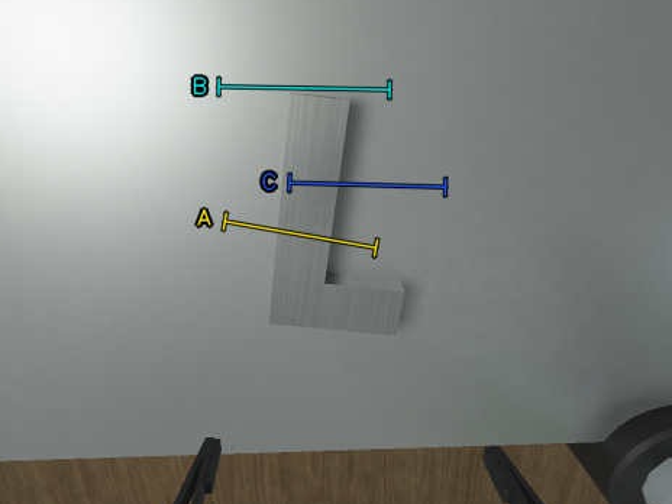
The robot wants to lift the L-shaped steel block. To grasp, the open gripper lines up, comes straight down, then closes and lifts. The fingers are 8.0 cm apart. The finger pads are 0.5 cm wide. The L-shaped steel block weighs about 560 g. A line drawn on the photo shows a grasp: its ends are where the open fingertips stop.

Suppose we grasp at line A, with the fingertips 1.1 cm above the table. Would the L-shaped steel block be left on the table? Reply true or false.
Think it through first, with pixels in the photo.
Open fingertips: (224, 221) and (375, 247)
Way in: clear.
The fingers overlap it by 0.5 cm from their tips.
Width at the pads: 2.7 cm
Once gripped, the pads press on it about 5° from head-on.
Weight: about 560 g
Center of mass: (320, 242), 1.1 cm horizontally from the middle of where it's gripped
The pads can hold that.
Answer: false
